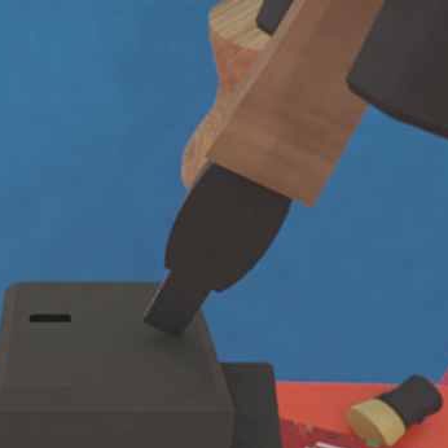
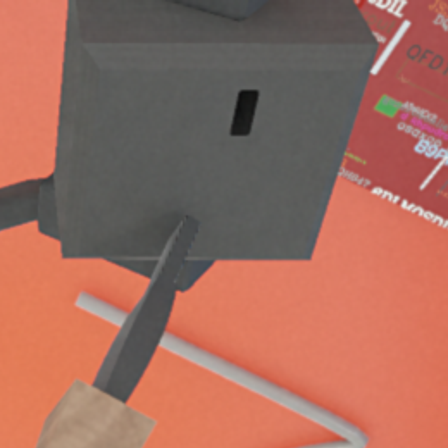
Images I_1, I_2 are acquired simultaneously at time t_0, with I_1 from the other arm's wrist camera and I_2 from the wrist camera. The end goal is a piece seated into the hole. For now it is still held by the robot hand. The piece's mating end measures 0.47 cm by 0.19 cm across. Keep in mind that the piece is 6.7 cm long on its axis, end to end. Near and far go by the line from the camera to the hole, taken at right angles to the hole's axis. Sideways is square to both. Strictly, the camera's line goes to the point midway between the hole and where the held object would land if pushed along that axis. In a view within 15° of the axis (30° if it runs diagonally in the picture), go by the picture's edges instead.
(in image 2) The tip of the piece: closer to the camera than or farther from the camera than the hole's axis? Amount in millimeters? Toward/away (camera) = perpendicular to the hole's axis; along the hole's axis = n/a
10.1 mm farther

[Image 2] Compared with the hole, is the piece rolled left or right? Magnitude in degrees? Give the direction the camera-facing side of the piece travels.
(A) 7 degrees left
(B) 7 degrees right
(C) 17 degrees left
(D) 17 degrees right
D

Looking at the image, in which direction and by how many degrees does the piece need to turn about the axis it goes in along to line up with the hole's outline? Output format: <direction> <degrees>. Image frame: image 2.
counterclockwise 17

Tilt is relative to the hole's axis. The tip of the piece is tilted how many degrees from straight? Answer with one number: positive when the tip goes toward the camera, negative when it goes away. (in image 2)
+4°

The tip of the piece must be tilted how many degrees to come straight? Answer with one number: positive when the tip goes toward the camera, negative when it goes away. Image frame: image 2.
-4°

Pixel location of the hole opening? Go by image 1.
[50, 318]

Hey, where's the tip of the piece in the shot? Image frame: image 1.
[163, 324]

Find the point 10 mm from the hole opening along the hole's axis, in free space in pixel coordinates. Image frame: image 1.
[48, 238]

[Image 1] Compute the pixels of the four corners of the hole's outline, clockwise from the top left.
[29, 314], [71, 314], [71, 322], [28, 322]

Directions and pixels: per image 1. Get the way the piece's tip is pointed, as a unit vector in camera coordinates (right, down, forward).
[-0.25, 0.55, 0.80]

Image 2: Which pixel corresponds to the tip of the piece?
[185, 229]

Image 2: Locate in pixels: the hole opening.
[244, 113]

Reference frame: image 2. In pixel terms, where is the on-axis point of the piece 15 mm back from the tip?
[136, 337]

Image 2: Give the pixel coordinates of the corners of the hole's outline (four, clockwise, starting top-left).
[238, 89], [260, 89], [249, 136], [228, 136]

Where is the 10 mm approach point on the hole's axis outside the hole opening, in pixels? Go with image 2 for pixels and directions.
[263, 168]

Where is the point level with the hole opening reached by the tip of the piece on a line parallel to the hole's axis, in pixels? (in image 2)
[184, 223]

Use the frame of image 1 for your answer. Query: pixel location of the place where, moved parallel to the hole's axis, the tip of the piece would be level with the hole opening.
[162, 334]

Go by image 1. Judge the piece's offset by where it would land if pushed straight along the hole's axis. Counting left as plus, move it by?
12.9 mm

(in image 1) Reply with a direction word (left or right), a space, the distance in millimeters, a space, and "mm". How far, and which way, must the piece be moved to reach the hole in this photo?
left 12.9 mm
